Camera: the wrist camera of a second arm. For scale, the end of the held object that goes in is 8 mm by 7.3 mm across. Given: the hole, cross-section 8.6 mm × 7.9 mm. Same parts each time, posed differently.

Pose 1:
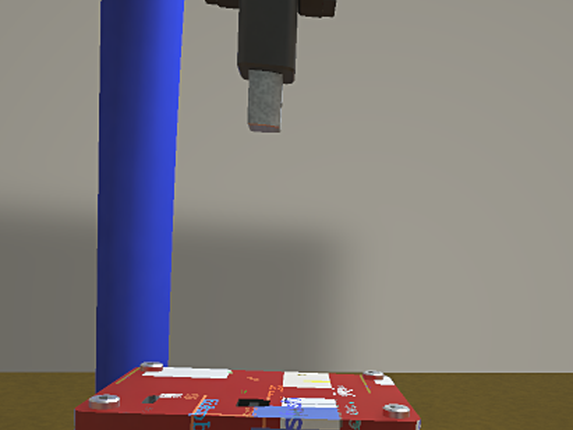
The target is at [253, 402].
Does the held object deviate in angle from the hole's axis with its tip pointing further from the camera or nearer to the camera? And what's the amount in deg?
0°

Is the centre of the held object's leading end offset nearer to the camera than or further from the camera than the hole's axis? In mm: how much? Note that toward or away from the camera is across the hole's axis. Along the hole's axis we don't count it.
0.0 mm
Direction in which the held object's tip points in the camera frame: [-0.06, 0.99, 0.11]
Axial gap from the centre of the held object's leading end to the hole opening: 64.7 mm

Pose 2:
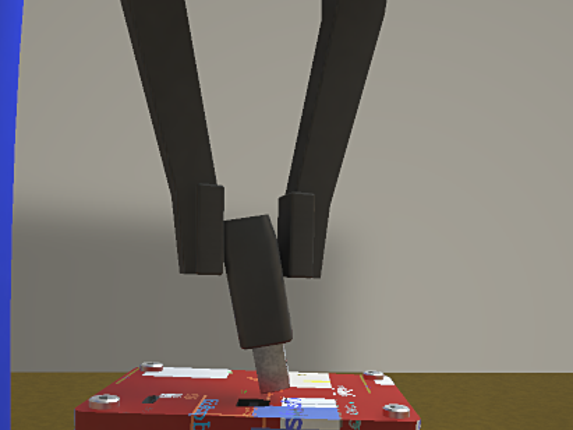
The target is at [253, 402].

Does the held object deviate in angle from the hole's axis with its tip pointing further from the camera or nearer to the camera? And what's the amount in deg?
4° further

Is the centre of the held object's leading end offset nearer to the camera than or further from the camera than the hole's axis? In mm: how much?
3.8 mm further
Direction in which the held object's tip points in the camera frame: [0.14, 0.97, 0.21]
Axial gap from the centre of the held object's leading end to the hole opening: 3.1 mm

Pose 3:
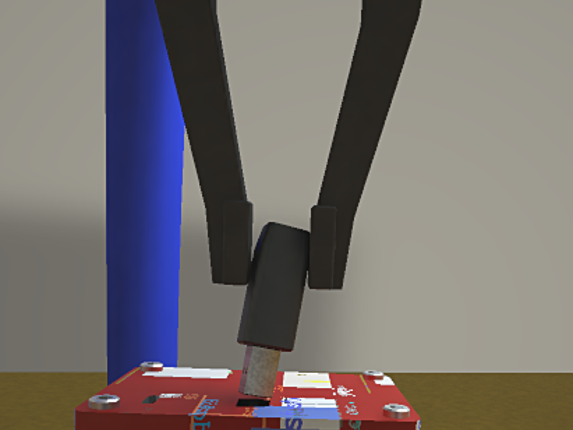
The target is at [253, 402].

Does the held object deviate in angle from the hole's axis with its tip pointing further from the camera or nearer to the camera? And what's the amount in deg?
10° nearer

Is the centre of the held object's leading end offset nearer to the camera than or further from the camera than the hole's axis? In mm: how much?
2.4 mm further
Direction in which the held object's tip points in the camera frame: [-0.17, 0.98, -0.09]
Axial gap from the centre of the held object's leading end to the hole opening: 1.3 mm

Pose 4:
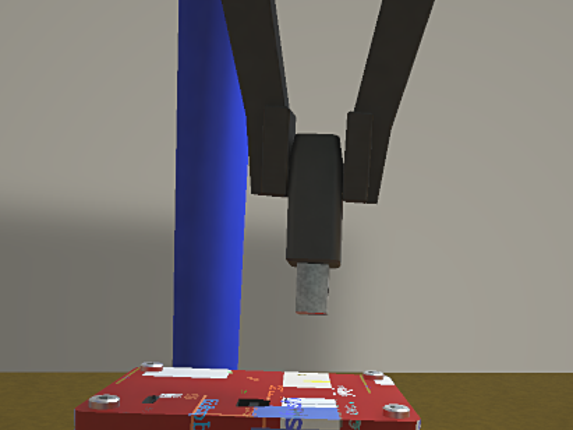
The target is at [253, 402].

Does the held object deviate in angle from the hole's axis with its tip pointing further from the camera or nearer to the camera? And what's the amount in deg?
8° nearer
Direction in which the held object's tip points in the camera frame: [-0.03, 1.00, -0.03]
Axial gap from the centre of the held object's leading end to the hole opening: 22.3 mm

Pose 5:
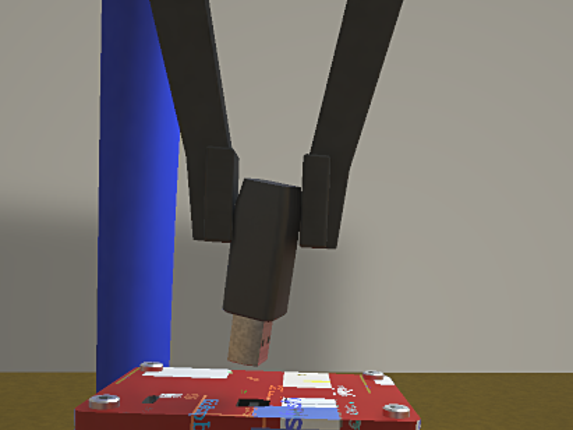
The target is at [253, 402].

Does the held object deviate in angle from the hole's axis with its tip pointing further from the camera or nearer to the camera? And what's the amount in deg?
10° further
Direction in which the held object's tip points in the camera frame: [-0.18, 0.95, 0.26]
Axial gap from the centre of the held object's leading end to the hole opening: 10.4 mm

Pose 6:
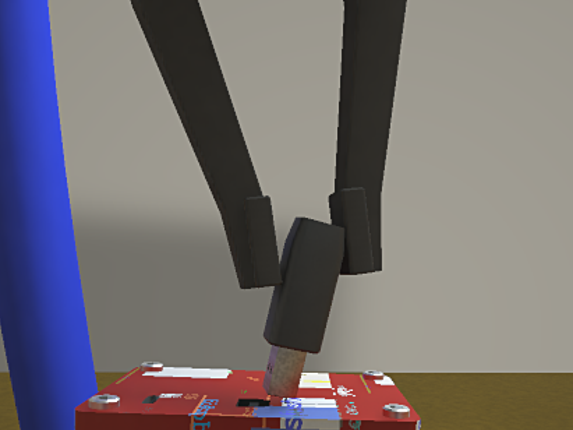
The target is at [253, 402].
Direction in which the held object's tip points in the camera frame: [-0.24, 0.97, 0.08]
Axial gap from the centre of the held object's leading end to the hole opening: 2.6 mm

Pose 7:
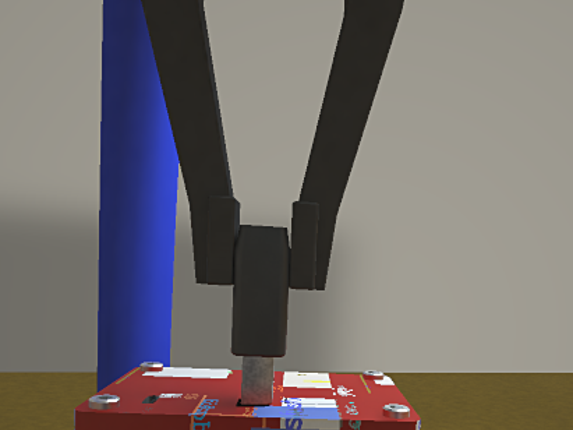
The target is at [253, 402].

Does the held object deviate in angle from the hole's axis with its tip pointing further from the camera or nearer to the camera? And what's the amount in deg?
0°

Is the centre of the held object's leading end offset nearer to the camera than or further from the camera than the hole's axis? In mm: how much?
0.9 mm further
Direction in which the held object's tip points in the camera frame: [-0.06, 0.99, 0.12]
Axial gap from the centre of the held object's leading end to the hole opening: 0.2 mm
